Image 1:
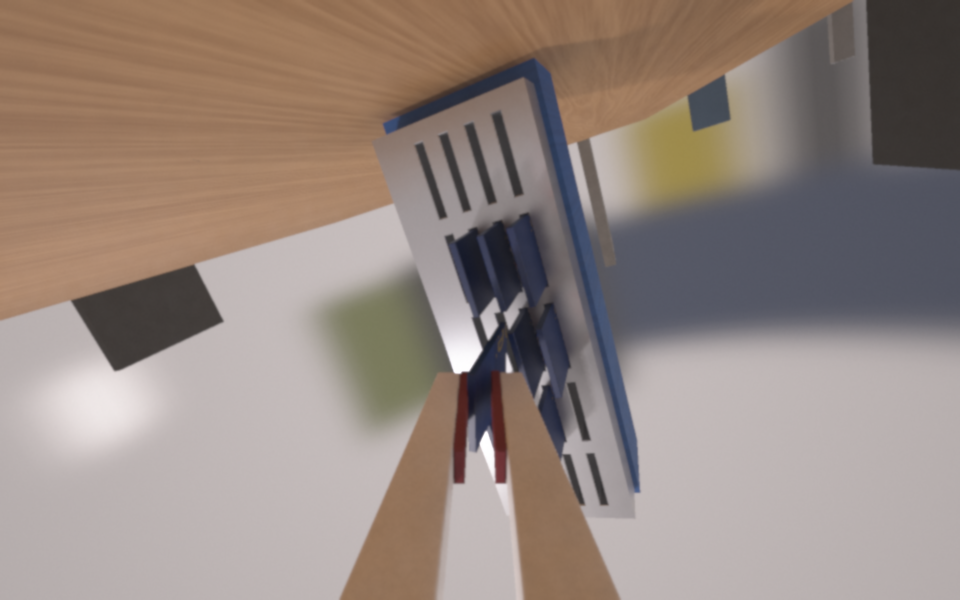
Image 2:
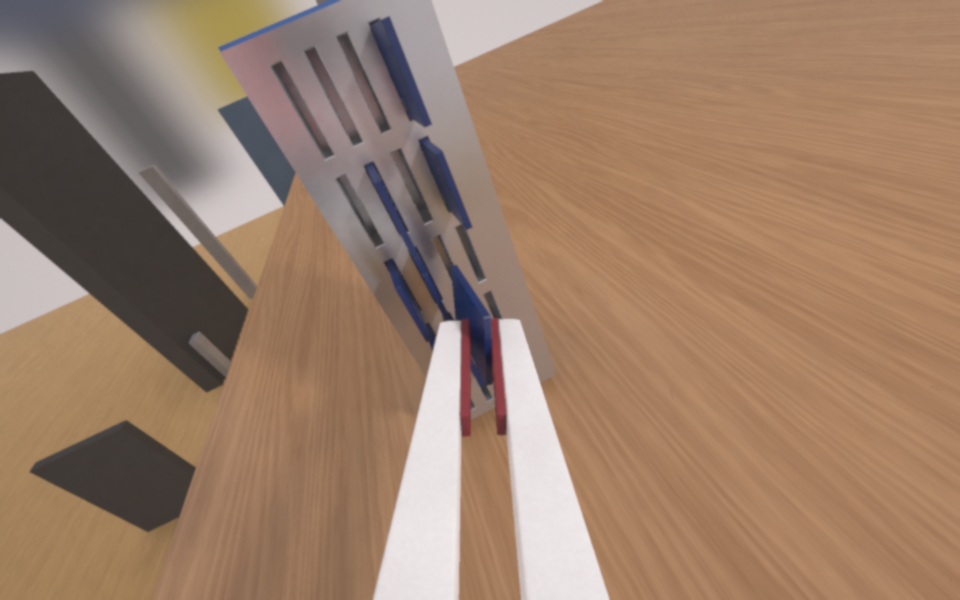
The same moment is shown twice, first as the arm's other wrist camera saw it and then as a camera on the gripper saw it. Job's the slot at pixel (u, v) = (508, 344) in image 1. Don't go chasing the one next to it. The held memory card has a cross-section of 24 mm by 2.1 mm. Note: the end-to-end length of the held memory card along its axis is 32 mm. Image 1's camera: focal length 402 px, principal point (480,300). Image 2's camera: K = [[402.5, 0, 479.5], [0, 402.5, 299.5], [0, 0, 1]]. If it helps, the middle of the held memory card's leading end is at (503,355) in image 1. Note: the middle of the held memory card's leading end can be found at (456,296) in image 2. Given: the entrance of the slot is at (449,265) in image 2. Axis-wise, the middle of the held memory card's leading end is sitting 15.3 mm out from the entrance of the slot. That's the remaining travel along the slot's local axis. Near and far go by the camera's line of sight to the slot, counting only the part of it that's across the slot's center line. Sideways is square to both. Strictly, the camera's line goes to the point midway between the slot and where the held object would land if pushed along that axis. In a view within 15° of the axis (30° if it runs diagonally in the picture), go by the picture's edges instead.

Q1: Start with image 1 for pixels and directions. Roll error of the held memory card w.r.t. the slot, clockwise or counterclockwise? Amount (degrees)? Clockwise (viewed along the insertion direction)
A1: clockwise, 17 deg

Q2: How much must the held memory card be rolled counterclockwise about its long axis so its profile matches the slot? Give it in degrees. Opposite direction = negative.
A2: 17

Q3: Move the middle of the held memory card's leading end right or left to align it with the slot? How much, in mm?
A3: 0 mm

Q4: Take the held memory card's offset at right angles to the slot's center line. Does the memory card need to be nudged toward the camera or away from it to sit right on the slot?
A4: Away from it

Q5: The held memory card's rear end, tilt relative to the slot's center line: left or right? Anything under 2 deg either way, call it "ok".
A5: ok
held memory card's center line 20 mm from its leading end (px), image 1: (485,389)
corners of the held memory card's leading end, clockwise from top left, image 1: (500,321), (507,321), (506,387), (500,386)
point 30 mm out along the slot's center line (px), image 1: (484,389)
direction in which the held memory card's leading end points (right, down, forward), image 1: [0.31, -0.35, 0.88]
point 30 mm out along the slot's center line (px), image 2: (475,307)
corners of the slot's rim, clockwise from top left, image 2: (431,239), (439,235), (464,289), (457,293)
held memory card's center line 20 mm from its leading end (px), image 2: (474,329)
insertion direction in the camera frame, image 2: [-0.33, -0.49, 0.81]
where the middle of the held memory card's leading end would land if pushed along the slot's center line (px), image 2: (444,276)
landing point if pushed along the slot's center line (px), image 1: (514,335)

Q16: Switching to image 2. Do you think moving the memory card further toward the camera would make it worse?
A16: No
